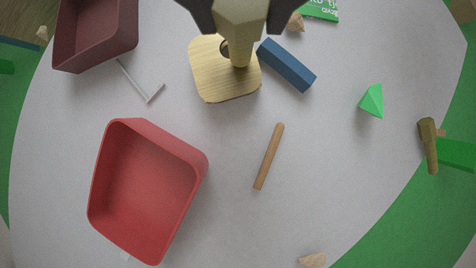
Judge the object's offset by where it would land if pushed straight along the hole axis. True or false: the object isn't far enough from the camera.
True

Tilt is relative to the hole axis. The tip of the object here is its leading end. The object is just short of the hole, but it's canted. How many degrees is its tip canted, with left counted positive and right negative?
+2°

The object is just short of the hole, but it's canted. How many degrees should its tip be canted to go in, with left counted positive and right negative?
-2°

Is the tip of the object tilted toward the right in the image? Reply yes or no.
no

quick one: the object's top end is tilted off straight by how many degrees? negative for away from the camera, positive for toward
-2°

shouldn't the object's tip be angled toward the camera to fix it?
no

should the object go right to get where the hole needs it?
no

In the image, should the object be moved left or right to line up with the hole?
Left
